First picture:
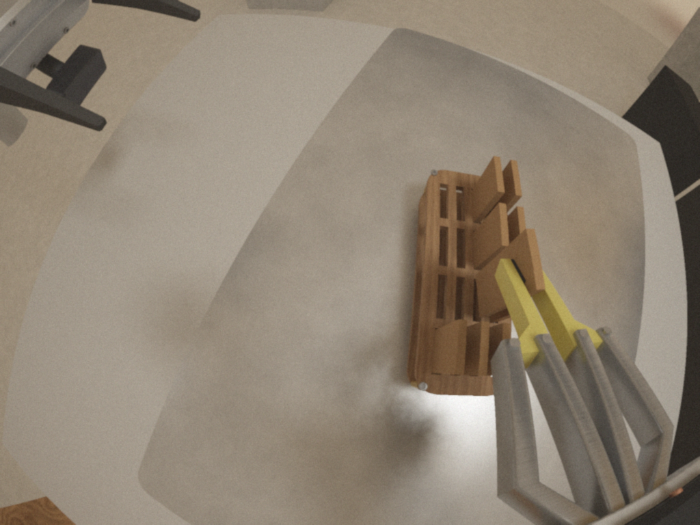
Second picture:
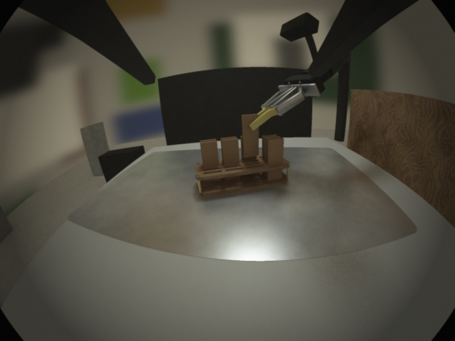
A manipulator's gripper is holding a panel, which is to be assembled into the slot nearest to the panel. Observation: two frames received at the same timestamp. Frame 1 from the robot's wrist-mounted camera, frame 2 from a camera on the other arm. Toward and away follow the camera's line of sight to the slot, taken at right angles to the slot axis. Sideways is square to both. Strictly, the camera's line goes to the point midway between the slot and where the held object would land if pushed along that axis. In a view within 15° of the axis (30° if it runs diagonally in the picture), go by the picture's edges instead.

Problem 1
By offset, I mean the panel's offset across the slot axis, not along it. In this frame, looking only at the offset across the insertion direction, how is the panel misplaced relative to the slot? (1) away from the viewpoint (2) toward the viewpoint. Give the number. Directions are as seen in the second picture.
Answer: 2
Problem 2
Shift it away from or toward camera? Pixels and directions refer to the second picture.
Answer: Away
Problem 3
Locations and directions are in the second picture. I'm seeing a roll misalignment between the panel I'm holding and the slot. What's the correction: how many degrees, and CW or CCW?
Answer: 7° CW
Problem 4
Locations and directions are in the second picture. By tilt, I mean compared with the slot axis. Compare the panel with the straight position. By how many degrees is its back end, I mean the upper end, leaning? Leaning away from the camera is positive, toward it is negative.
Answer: -2°
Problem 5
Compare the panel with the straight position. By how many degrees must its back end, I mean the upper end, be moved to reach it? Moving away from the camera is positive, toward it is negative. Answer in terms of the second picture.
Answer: +2°
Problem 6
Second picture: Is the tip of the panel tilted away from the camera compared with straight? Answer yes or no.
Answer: yes
